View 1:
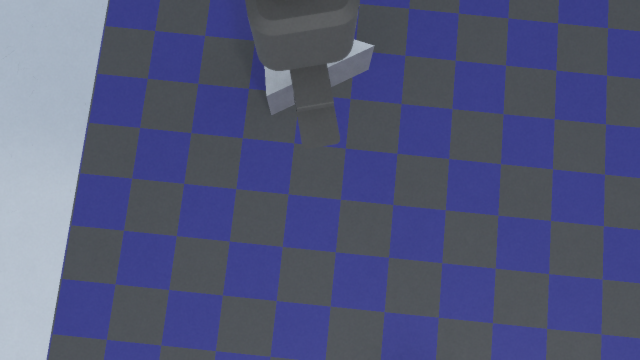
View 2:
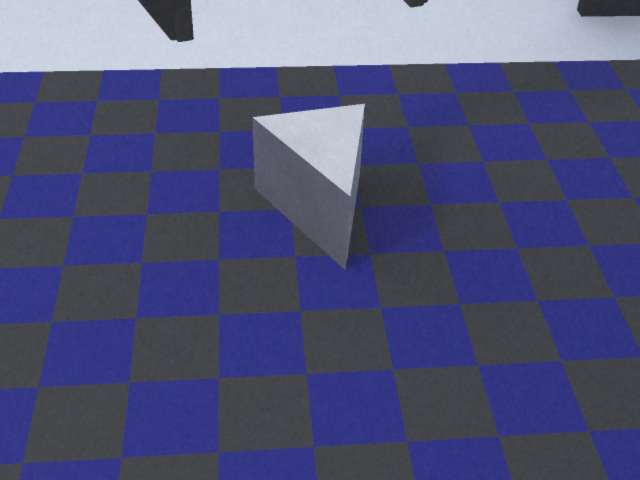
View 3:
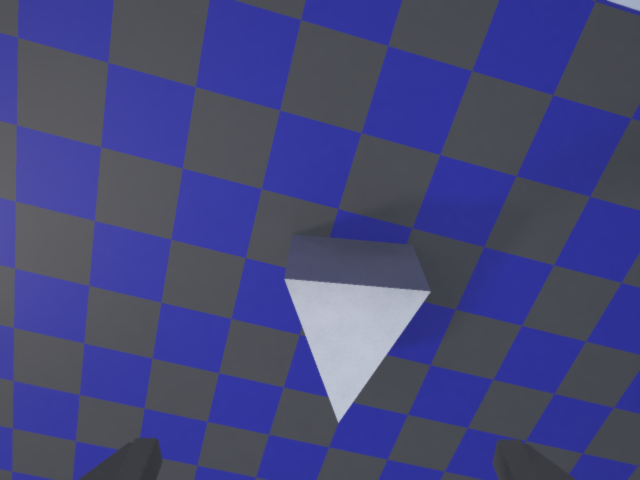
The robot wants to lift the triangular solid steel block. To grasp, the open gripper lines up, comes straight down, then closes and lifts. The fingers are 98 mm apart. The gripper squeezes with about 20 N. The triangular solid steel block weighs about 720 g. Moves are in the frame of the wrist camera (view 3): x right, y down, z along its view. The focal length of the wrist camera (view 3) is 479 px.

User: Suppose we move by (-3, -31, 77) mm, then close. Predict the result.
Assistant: It's held firmly, and lifts cleanly.

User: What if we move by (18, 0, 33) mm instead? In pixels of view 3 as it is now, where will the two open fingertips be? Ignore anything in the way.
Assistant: (241, 411) and (510, 412)

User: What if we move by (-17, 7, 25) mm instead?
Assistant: (136, 439) and (417, 440)

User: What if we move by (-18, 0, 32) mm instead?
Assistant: (140, 411) and (411, 412)

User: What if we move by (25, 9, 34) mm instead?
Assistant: (261, 433) and (529, 434)

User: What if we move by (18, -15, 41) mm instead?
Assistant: (244, 363) and (503, 363)

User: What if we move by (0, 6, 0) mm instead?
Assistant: (161, 470) and (494, 471)

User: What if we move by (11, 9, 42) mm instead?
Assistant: (227, 425) and (484, 425)
